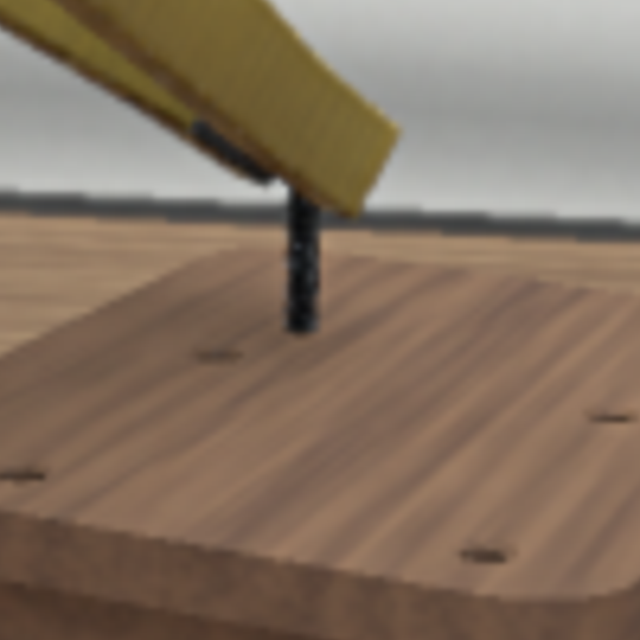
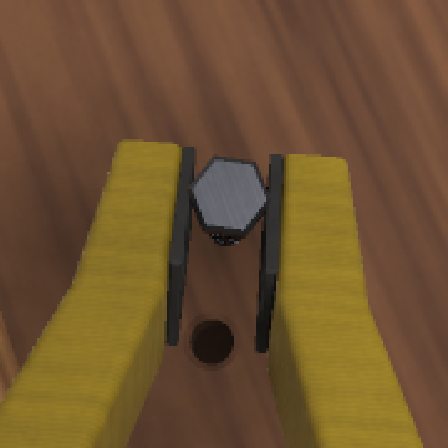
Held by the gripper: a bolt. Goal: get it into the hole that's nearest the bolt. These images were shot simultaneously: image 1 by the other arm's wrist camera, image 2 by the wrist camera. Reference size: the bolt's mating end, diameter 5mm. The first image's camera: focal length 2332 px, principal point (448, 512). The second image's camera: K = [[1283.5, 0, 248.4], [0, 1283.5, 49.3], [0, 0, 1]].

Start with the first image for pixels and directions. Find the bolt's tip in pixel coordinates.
(300, 329)

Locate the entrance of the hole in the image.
(215, 354)

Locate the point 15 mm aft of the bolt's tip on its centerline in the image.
(303, 223)

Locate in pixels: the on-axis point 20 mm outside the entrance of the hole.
(220, 205)

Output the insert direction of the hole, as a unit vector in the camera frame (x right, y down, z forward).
[-0.06, 0.94, 0.33]

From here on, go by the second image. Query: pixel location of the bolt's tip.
(226, 228)

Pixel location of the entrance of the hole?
(211, 341)

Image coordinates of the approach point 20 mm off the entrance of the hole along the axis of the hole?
(201, 323)

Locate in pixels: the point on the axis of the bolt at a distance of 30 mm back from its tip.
(229, 200)

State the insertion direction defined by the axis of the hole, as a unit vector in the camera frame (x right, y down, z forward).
[0.03, 0.32, 0.95]

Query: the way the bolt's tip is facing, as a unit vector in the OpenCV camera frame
[-0.03, 0.23, 0.97]

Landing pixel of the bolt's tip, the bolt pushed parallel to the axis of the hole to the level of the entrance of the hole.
(227, 230)

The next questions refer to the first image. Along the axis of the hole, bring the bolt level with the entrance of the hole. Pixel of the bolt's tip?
(300, 340)

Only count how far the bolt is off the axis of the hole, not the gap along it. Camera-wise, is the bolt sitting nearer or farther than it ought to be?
farther

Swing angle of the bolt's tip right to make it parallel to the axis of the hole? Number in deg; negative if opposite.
-1

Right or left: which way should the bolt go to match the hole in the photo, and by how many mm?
Left, 11 mm

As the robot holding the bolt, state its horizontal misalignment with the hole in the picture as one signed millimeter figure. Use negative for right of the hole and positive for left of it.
-11 mm

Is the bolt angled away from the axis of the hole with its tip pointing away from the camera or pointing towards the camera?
Away

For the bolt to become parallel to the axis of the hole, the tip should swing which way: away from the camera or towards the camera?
Towards

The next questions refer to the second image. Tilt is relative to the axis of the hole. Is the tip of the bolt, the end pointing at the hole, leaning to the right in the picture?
No

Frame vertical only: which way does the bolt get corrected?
Toward the bottom

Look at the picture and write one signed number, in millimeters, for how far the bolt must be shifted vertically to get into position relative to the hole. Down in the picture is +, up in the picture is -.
+14 mm

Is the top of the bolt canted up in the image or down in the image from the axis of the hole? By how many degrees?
Down, 5°

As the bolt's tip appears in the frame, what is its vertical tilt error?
Tip tilted up
